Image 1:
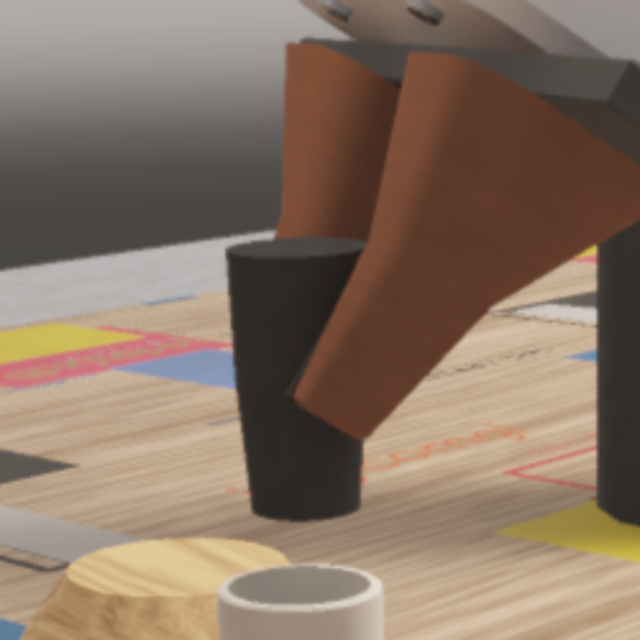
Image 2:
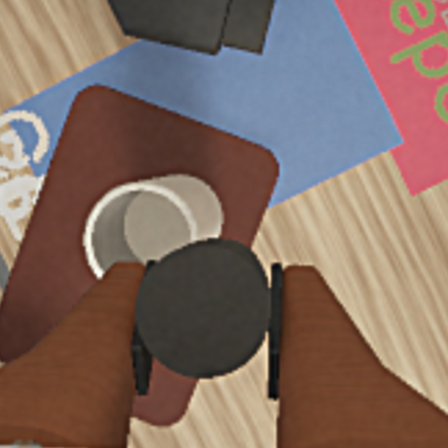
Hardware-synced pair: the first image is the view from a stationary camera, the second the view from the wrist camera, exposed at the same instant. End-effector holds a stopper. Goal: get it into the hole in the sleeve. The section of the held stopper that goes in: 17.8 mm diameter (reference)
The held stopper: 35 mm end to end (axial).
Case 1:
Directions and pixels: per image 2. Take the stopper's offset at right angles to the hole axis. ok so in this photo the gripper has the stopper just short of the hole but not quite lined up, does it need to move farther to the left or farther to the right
farther to the left

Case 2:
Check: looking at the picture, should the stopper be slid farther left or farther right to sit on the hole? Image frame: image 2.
Farther left

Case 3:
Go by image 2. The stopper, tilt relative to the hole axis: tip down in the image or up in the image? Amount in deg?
down, 0.4 deg

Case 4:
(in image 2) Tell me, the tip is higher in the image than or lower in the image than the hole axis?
lower

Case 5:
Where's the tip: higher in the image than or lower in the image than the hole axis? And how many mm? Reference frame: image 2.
lower, 6.4 mm
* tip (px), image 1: [305, 507]
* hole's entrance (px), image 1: [299, 585]
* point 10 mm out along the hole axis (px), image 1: [296, 509]
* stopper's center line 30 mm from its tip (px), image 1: [298, 287]
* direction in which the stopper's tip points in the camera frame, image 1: [0.03, 0.98, 0.21]
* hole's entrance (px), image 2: [141, 240]
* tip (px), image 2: [223, 280]
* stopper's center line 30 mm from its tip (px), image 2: [206, 306]
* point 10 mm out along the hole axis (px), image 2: [132, 245]
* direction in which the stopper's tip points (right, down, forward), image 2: [0.11, -0.09, 0.99]
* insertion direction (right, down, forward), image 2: [0.09, -0.10, 0.99]
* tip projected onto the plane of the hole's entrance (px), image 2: [225, 276]
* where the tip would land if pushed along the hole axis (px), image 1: [307, 551]

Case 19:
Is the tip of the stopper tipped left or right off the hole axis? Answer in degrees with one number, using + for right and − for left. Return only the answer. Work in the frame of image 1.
0.2

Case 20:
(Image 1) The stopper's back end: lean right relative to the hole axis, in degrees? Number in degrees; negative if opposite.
-0.2
